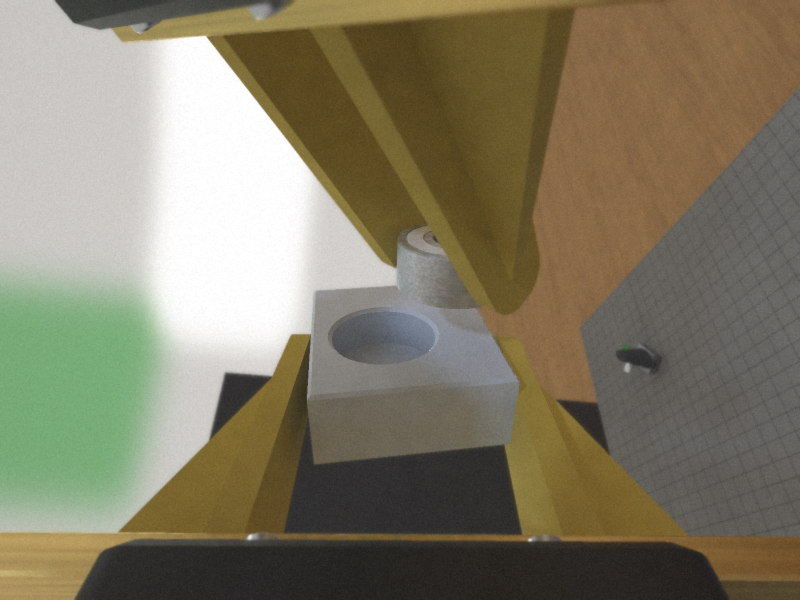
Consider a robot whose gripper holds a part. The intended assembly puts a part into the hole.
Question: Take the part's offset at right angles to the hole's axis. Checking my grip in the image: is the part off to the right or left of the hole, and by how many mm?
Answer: Right, 14.0 mm
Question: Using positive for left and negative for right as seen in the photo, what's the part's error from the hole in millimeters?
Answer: -14.0 mm
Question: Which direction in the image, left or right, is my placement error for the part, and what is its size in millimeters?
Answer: Right, 14.0 mm
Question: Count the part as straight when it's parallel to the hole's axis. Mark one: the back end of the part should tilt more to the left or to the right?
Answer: left
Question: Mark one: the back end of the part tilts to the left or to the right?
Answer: right
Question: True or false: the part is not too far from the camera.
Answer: True
